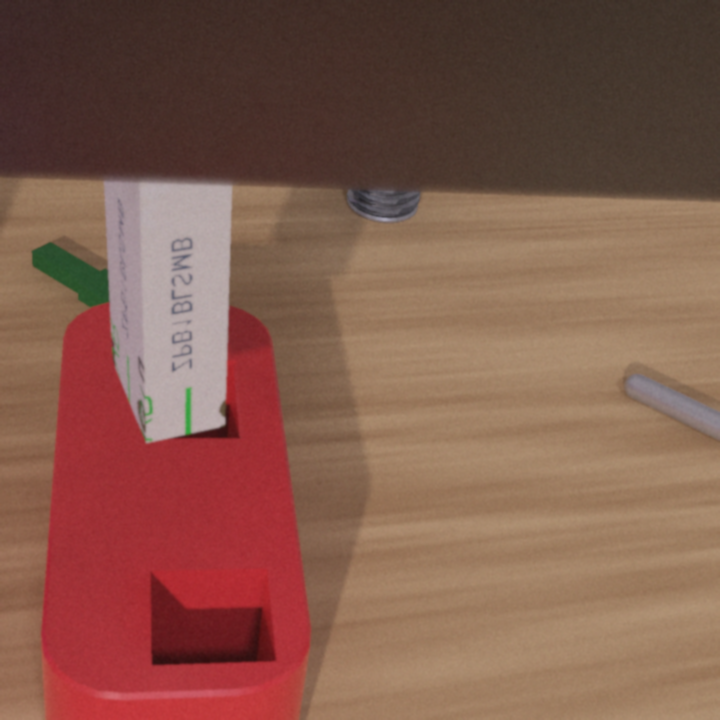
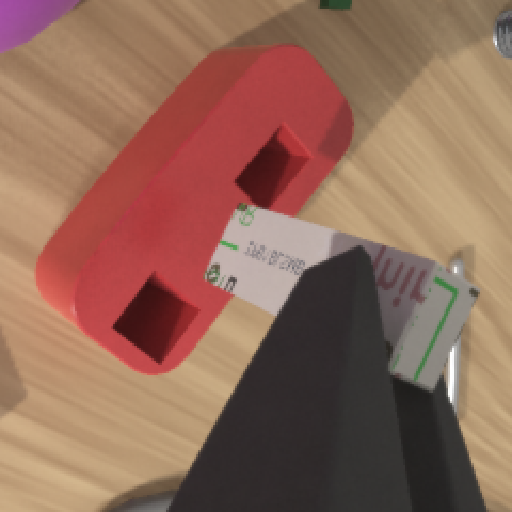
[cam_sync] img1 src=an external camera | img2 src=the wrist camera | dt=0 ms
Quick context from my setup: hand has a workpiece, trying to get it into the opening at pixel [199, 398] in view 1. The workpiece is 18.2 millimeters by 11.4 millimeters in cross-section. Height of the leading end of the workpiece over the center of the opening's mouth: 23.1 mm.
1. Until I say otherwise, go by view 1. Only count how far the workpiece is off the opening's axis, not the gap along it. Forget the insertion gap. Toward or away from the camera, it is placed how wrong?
Too much toward the camera
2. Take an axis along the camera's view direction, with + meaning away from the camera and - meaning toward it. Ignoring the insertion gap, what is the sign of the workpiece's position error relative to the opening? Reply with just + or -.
-
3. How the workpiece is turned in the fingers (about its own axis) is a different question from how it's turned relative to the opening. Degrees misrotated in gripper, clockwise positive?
-15°
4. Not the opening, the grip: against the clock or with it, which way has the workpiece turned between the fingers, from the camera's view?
against
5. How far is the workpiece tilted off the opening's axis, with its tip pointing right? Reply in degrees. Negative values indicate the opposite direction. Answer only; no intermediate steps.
2
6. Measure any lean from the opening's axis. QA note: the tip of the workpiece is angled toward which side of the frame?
Right
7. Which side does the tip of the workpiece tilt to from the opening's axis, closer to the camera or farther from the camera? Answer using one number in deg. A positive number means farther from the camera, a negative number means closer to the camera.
2
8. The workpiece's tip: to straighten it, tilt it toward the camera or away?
Toward, by 2°.
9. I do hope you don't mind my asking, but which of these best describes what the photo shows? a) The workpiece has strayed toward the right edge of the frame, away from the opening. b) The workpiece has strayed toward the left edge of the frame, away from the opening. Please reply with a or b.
b
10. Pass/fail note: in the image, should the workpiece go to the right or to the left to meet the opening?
To the right
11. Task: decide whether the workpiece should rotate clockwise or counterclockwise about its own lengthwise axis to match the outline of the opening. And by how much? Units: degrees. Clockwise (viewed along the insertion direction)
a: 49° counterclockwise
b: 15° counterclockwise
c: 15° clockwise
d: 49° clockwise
c
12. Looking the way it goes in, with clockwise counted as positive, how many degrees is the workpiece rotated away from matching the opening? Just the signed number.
-15
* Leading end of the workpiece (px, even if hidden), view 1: [167, 395]
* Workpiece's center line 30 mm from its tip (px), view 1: [165, 224]
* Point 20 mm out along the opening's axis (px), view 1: [204, 304]
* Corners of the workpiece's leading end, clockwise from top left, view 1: [117, 365], [183, 352], [219, 427], [149, 442]
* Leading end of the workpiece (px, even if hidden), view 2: [239, 249]
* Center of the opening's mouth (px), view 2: [274, 168]
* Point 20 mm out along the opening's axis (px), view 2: [320, 177]
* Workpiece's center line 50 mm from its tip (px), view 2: [375, 304]
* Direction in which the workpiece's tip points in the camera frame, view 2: [-0.62, -0.32, 0.71]
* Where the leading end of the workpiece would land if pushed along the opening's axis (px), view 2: [193, 233]
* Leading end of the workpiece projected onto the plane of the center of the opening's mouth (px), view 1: [163, 508]
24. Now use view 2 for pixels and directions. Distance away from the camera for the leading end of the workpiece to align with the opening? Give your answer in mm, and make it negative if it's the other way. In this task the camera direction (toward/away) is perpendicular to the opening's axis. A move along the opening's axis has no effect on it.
18.3
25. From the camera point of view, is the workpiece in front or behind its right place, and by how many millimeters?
In front, 18.3 mm
